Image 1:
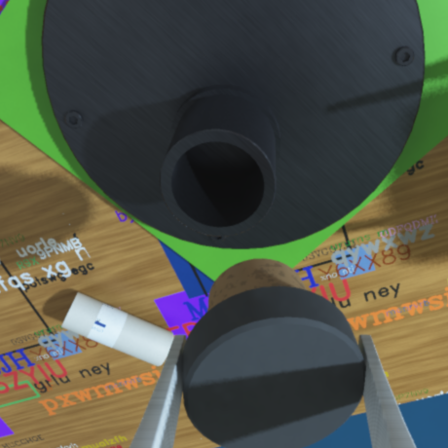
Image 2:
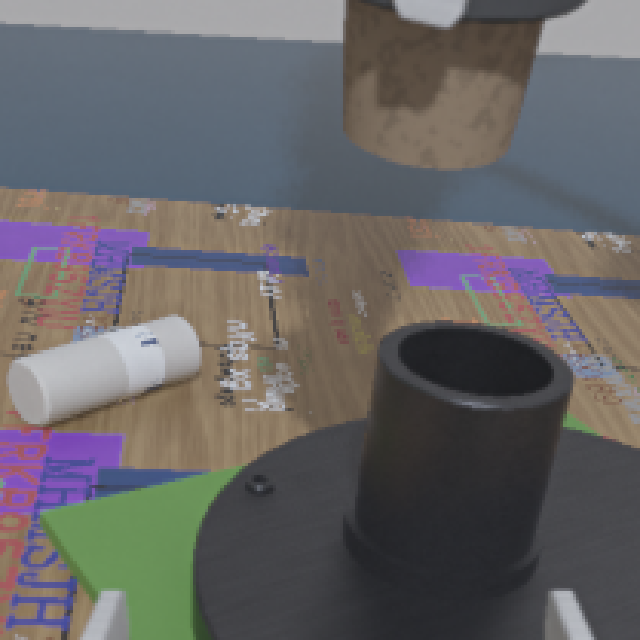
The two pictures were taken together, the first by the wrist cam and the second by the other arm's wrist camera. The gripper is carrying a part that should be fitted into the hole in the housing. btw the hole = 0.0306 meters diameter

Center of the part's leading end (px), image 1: (257, 300)
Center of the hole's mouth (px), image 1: (217, 186)
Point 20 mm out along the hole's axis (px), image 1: (212, 214)
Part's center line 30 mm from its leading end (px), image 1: (272, 373)
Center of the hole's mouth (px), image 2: (475, 360)
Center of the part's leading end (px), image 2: (426, 133)
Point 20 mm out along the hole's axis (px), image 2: (495, 262)
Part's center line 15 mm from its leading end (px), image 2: (440, 38)
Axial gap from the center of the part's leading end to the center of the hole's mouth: 44 mm
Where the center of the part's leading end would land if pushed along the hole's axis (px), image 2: (390, 374)
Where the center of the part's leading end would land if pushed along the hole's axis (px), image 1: (259, 225)
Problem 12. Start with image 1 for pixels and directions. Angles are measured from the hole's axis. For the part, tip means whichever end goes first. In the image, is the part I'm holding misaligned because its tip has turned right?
No
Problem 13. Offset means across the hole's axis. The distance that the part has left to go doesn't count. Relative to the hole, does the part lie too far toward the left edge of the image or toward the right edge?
It lies too far toward the right edge.
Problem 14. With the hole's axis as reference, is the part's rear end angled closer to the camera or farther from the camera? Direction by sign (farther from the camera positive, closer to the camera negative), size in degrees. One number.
-1
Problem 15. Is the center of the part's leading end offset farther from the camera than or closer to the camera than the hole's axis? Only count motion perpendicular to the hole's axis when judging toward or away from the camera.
Farther
